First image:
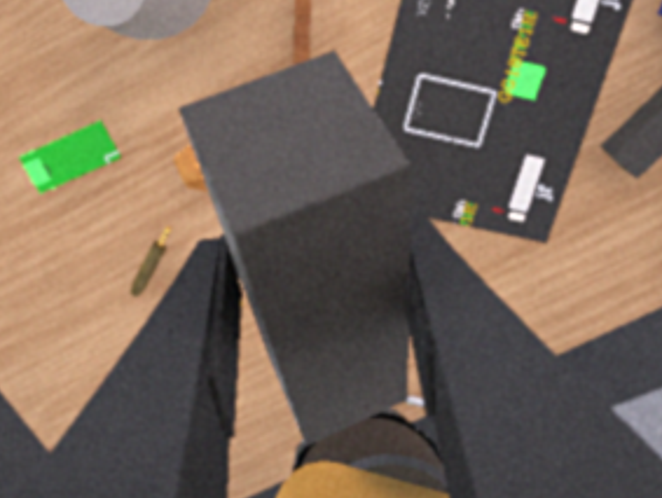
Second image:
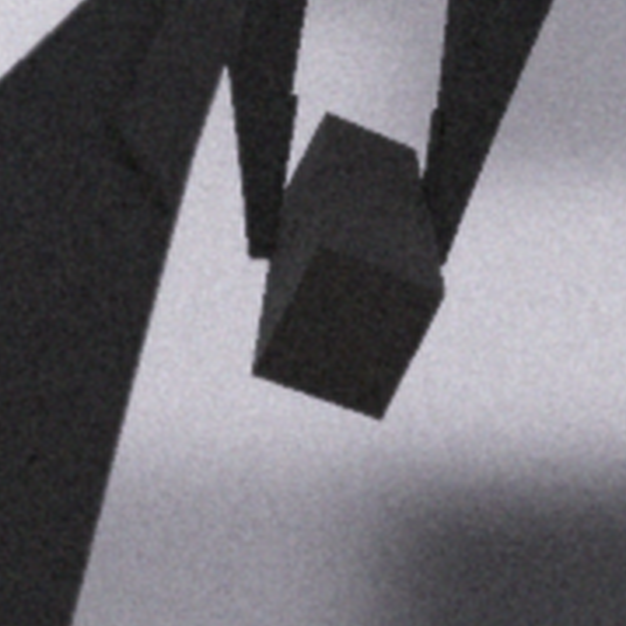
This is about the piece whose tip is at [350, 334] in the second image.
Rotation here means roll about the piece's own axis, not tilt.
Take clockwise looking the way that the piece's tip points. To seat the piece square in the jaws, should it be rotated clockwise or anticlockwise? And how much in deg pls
18 degrees clockwise

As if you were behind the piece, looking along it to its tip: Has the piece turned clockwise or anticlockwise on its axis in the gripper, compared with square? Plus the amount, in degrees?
18 degrees anticlockwise

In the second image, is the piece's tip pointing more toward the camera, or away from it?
toward

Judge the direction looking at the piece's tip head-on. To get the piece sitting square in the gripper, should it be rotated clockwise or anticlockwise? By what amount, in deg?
18 degrees anticlockwise

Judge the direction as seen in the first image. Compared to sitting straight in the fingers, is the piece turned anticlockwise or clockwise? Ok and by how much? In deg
18 degrees anticlockwise
